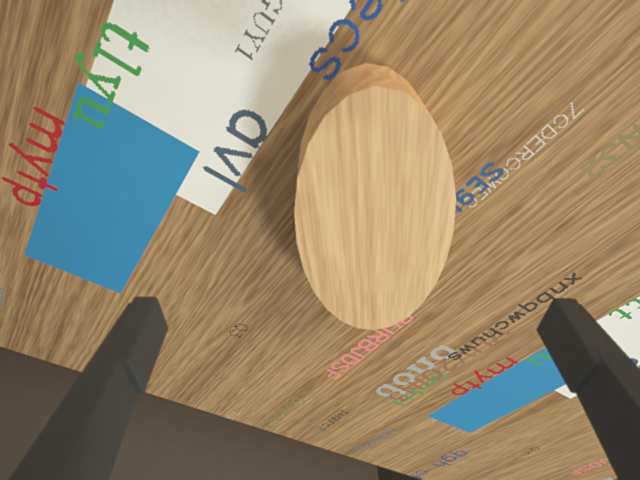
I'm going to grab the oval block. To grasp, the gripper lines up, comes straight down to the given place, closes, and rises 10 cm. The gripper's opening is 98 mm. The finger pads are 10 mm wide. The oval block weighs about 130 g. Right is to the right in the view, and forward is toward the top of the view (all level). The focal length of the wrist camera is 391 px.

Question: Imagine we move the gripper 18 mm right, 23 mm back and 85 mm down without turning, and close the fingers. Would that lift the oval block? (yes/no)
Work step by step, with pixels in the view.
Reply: Open fingertips: (272, 205) and (481, 206)
Their height above the table: 18 mm
Way in: clear.
The fingers overlap it by 12 mm from their tips.
Width at the pads: 70 mm
Once gripped, the pads press on it about 5° from head-on.
Weight: about 130 g
Center of mass: (370, 217), 9 mm horizontally from the middle of where it's gripped
The pads can hold that.
Answer: yes
